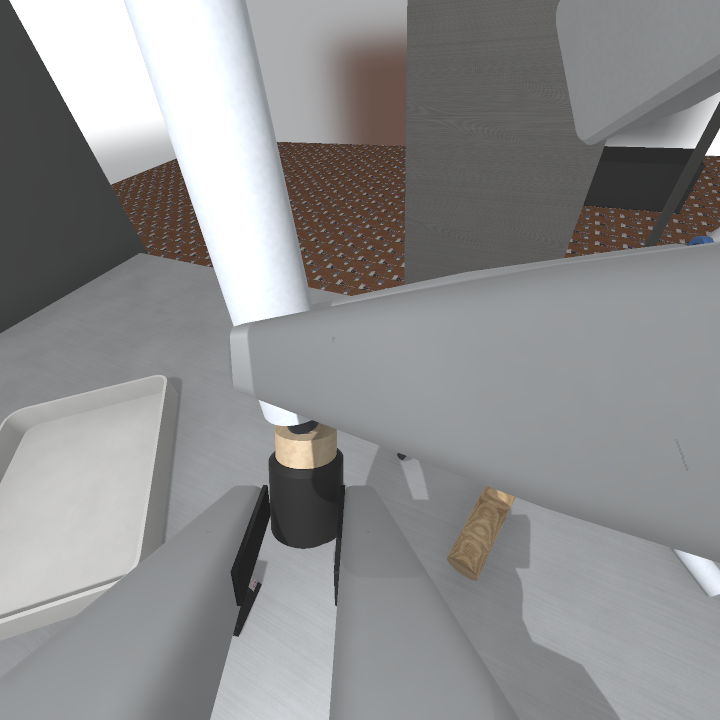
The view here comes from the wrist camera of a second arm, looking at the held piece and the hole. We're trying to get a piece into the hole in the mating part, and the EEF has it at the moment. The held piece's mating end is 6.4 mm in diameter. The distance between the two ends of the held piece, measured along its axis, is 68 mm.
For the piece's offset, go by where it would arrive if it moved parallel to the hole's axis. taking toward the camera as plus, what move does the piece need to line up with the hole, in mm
-3.1 mm
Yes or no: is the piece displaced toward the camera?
Yes
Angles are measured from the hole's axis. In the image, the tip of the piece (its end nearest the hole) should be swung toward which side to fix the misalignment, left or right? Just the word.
left
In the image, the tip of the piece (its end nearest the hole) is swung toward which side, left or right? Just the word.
right
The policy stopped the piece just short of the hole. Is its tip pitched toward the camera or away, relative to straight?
Its tip is pitched away from the camera.
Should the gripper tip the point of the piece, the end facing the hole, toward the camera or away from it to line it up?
Toward the camera
